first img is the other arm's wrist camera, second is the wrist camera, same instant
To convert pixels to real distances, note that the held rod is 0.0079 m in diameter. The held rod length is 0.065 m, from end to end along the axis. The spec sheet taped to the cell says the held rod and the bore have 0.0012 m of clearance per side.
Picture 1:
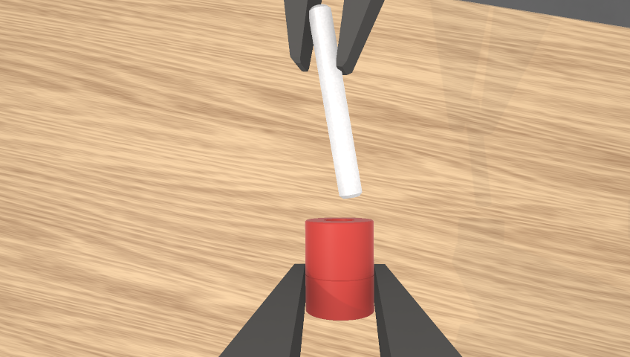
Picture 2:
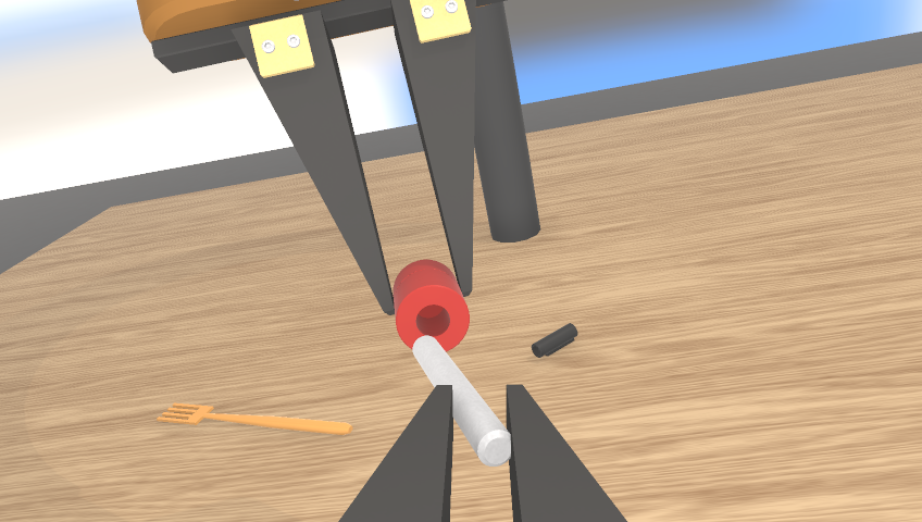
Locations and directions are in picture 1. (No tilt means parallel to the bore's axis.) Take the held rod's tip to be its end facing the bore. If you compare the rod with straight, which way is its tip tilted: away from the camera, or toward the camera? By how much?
Away from the camera, 2 degrees
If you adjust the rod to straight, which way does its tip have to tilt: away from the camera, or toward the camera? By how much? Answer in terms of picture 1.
Toward the camera, 2 degrees
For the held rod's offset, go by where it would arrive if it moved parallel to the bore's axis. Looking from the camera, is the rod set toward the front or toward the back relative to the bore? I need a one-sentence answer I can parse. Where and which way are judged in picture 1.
It is set toward the back.
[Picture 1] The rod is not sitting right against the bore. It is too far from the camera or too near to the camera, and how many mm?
Too far from the camera, by 4.7 mm.
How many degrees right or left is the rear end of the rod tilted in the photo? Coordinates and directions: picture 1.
9° left.
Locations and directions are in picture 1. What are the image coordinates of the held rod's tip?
(351, 197)
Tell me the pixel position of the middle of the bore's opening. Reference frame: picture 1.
(339, 219)
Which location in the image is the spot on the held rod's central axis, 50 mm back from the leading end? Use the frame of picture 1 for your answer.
(326, 52)
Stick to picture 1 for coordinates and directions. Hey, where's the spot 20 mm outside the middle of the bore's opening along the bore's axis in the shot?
(338, 159)
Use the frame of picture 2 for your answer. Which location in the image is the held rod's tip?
(424, 347)
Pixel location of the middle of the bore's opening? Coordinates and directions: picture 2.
(433, 320)
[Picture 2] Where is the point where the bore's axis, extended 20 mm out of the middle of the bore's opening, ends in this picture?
(439, 346)
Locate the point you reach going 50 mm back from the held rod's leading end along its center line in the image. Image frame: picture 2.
(475, 418)
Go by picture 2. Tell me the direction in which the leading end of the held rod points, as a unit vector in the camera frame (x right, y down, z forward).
[-0.28, -0.19, 0.94]
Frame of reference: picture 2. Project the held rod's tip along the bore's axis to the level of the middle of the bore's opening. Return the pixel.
(423, 337)
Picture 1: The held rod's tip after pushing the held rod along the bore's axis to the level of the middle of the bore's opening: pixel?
(351, 218)
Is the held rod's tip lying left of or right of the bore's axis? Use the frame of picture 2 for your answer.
Left
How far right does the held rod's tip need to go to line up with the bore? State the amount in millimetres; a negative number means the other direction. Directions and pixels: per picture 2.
4.1
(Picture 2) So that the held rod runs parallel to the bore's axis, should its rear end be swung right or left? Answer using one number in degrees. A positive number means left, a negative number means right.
9
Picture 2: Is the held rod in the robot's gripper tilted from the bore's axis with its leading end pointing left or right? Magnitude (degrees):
Left, 9°
